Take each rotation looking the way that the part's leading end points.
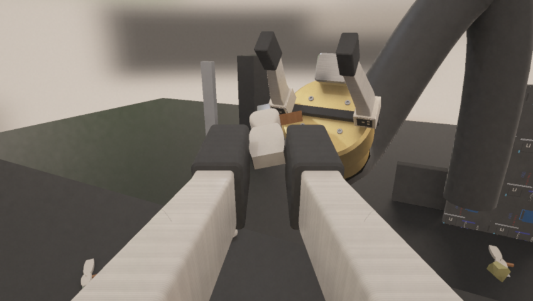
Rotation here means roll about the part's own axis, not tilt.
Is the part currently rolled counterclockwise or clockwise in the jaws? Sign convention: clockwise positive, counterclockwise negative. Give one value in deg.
-11
